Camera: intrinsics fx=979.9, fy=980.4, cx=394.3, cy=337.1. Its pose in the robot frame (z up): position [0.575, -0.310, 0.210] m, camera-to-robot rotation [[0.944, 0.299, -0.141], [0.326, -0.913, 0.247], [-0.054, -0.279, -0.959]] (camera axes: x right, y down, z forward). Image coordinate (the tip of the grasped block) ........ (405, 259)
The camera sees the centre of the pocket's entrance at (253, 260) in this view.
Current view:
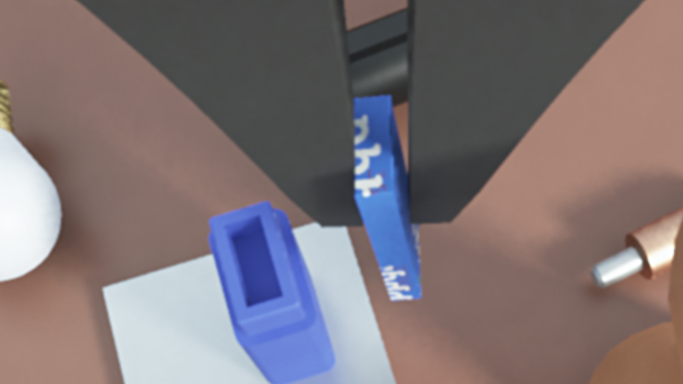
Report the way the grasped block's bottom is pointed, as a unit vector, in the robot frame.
[0.06, 0.00, -1.00]
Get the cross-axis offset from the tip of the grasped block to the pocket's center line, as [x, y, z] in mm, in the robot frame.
[-26.6, -8.2, 0.0]
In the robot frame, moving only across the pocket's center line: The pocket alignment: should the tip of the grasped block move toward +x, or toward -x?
-x
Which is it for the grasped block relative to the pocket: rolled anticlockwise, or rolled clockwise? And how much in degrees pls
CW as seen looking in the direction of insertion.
Clockwise, 15 degrees
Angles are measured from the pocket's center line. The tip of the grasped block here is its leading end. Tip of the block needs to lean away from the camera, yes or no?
Yes
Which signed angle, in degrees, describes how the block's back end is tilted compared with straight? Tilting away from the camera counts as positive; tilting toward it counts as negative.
+2°
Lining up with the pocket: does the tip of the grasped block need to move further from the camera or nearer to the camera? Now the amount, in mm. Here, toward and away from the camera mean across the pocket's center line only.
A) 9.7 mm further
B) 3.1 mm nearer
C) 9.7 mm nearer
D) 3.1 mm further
A
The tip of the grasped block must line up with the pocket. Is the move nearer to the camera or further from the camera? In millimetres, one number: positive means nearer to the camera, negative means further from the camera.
-9.7
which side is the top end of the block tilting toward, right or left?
left
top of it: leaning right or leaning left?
left
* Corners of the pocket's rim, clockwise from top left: (223, 225), (259, 214), (283, 296), (246, 307)
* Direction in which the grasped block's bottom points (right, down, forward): [0.11, 0.30, 0.95]
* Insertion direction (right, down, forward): [0.05, 0.28, 0.96]
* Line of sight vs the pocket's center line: 24 degrees
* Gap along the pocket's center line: 1.4 mm
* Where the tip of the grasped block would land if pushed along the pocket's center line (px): (405, 262)
